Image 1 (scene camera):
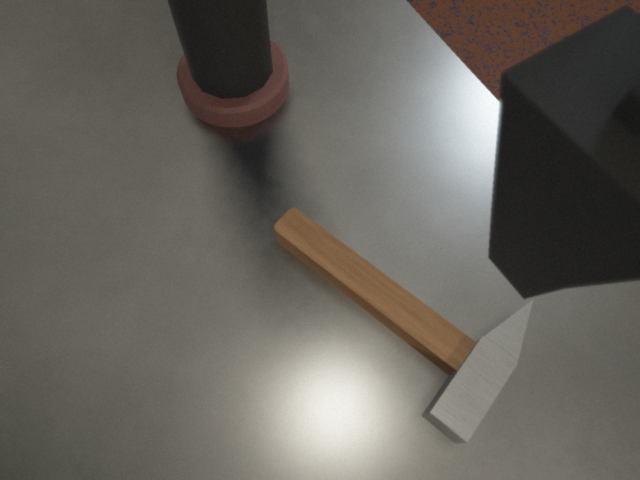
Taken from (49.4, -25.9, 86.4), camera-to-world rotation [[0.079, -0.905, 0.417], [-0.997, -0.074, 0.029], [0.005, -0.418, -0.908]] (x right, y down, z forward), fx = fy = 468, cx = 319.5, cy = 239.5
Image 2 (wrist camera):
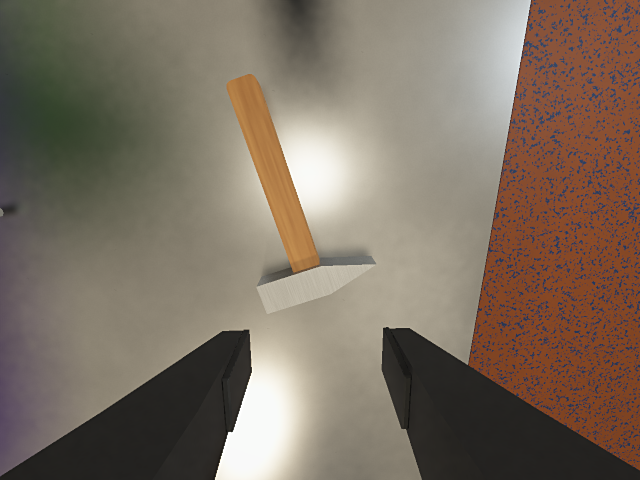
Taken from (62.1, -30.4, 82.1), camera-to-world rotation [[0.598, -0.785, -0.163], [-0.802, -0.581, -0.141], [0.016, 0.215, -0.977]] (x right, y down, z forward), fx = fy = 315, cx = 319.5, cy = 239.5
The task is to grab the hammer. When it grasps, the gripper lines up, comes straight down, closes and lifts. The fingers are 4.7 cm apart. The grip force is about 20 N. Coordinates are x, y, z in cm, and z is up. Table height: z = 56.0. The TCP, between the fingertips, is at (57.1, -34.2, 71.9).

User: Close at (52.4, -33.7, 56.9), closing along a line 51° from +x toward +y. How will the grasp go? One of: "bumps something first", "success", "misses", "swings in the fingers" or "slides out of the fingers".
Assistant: success
